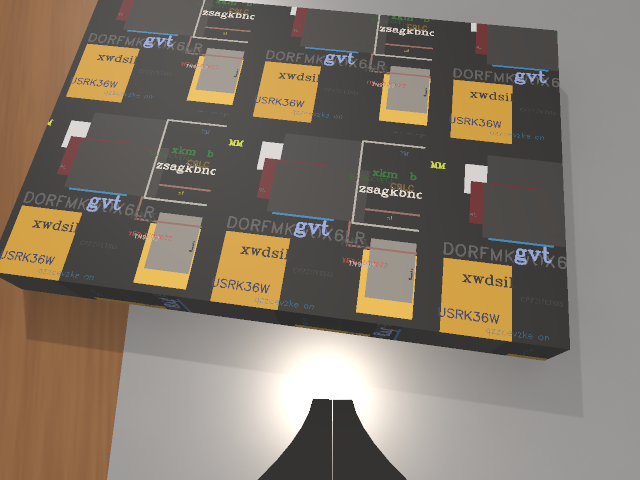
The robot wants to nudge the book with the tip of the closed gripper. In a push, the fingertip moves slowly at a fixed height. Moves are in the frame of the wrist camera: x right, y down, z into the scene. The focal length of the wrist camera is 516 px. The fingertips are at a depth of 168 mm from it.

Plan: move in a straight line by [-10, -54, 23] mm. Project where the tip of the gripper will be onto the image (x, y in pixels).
[304, 244]

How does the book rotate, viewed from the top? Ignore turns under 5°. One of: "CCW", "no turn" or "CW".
no turn

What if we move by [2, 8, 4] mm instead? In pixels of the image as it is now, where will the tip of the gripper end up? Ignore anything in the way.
[337, 434]

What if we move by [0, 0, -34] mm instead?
[335, 456]
